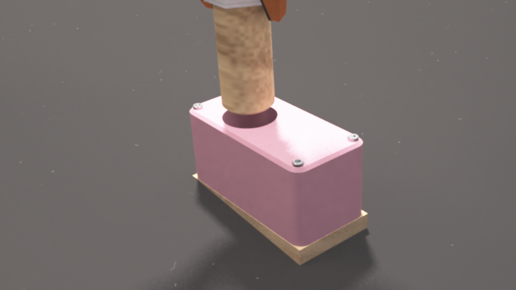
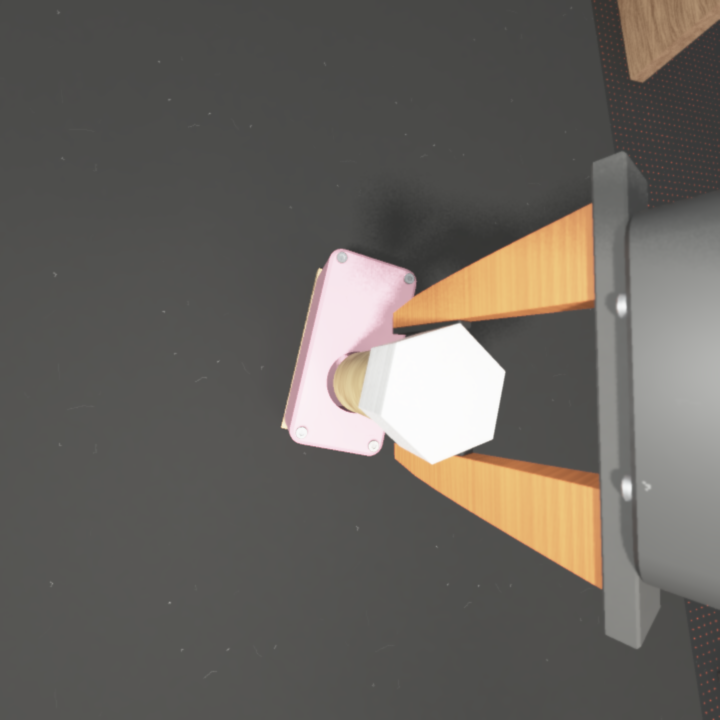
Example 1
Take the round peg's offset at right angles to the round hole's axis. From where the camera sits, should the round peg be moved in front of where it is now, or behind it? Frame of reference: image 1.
behind

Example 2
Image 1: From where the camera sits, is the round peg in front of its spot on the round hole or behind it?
in front
